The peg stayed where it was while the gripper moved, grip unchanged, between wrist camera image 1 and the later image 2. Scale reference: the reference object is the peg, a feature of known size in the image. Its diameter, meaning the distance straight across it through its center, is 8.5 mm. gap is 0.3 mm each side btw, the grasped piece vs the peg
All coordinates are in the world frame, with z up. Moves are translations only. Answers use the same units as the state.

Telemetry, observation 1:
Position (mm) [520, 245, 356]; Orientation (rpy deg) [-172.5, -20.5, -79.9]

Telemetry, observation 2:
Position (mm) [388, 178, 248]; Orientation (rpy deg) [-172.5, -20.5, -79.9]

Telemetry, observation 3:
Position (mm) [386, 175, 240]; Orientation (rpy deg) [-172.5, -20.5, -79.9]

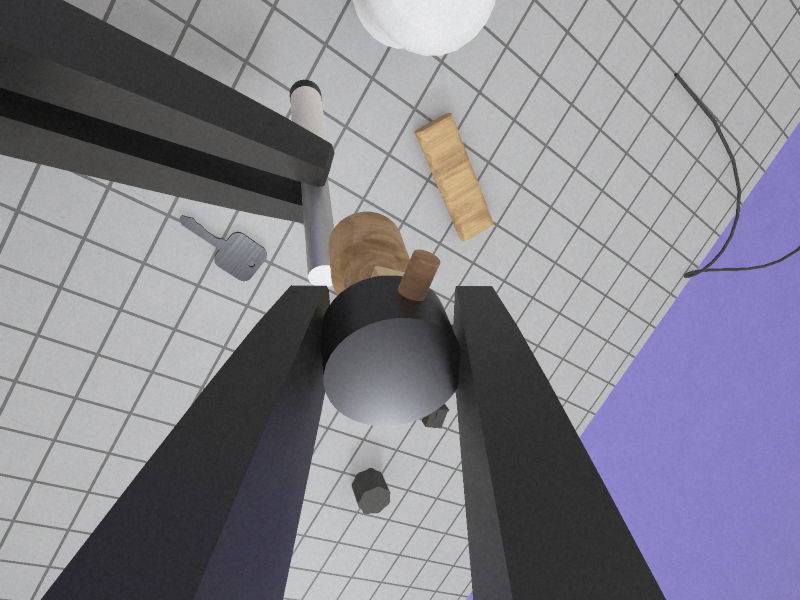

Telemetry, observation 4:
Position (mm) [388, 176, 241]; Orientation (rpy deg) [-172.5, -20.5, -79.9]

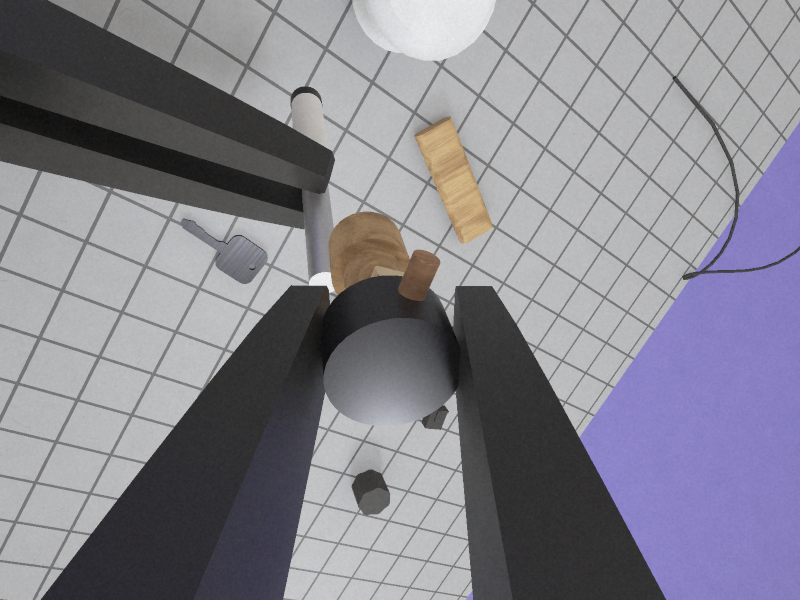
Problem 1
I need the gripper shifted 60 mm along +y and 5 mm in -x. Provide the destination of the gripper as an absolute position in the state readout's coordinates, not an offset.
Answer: [383, 236, 241]
